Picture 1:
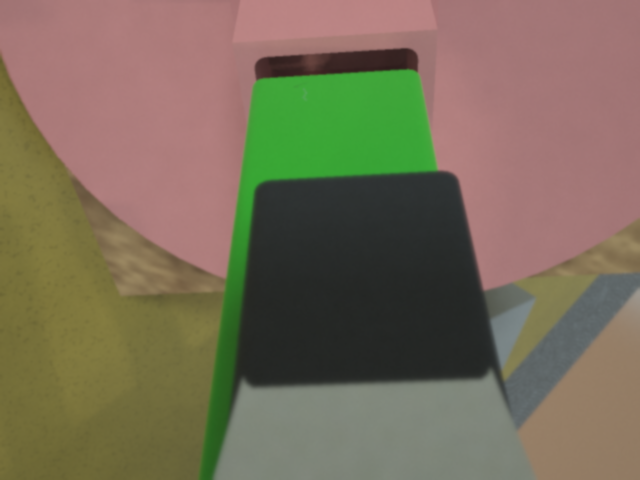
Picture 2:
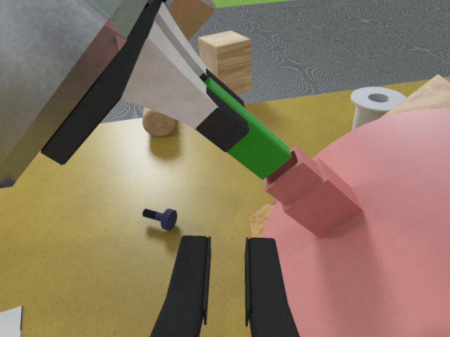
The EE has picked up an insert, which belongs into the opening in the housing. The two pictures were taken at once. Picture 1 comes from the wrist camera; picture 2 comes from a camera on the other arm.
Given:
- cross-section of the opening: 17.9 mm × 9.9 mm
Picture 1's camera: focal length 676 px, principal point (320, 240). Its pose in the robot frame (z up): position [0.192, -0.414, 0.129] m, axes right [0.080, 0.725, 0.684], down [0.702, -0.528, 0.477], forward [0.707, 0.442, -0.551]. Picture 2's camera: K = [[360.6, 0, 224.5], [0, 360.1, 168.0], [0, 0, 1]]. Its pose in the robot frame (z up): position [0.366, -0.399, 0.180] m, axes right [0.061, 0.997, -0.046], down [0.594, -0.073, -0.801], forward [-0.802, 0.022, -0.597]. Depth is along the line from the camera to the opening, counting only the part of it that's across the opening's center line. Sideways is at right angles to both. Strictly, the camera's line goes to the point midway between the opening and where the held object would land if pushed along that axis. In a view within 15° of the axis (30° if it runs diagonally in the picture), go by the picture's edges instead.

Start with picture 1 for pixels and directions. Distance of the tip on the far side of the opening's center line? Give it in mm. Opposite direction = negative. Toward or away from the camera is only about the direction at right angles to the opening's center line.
0.0
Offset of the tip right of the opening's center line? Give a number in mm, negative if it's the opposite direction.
0.0
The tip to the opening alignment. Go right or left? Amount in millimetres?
0.0 mm
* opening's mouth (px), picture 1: (337, 92)
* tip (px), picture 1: (337, 113)
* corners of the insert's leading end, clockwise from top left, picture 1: (250, 79), (421, 68), (418, 145), (262, 154)
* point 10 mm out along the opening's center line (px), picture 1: (339, 145)
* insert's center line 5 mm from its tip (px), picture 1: (338, 141)
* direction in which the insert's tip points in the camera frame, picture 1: [0.00, -0.70, 0.71]
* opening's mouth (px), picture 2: (281, 167)
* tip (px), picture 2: (274, 162)
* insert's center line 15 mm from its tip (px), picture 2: (252, 144)
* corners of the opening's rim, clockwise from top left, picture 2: (265, 172), (293, 149), (298, 162), (268, 185)
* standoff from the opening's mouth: 4.2 mm
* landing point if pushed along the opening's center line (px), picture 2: (280, 167)
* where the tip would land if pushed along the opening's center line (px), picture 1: (337, 92)
